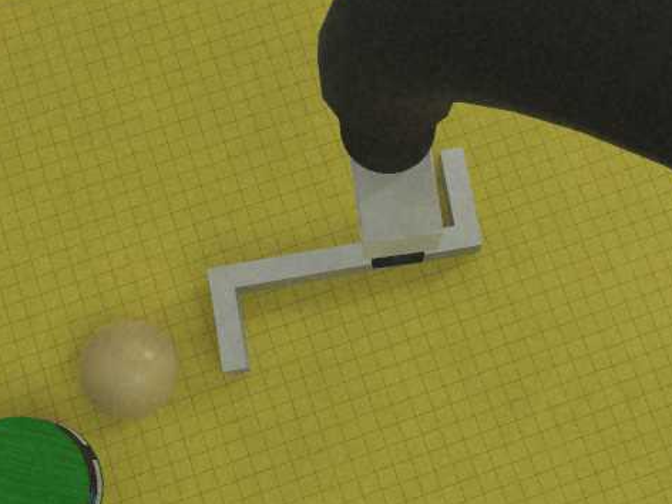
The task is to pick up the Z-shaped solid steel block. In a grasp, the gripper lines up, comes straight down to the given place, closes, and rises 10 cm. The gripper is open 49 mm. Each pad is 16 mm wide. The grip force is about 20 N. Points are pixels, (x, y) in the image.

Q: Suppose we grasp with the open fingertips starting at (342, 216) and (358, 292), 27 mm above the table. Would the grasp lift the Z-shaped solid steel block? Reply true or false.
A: false
